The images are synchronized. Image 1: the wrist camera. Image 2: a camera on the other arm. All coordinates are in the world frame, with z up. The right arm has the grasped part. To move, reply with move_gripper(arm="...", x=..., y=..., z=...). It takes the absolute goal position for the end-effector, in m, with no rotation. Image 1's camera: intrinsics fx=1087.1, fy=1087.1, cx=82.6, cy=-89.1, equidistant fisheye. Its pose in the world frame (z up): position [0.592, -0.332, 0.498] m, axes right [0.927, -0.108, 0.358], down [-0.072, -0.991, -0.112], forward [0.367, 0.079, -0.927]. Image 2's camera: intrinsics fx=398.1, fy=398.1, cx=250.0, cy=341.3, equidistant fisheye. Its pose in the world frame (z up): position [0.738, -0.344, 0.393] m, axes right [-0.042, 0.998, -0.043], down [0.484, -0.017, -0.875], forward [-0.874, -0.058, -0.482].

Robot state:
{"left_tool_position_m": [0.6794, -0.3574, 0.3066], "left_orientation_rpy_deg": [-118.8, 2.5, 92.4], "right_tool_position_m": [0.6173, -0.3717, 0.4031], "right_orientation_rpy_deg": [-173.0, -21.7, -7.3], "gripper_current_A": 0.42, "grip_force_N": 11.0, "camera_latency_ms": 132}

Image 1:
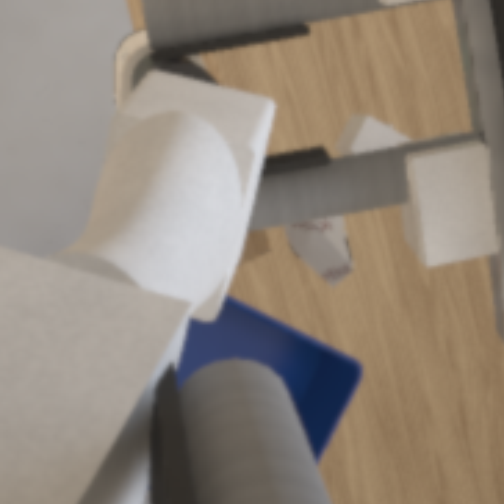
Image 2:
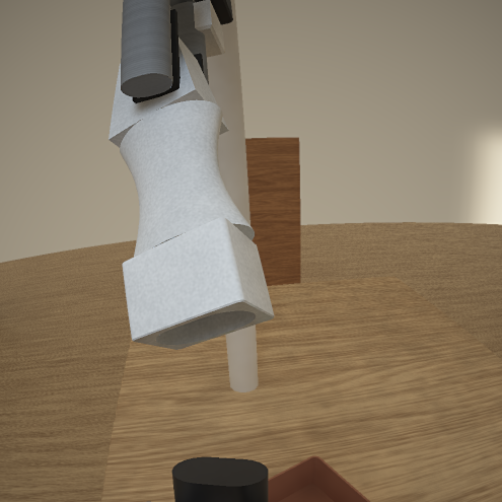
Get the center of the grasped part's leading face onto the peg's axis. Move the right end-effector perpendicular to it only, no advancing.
move_gripper(arm="right", x=0.6181, y=-0.3696, z=0.4034)
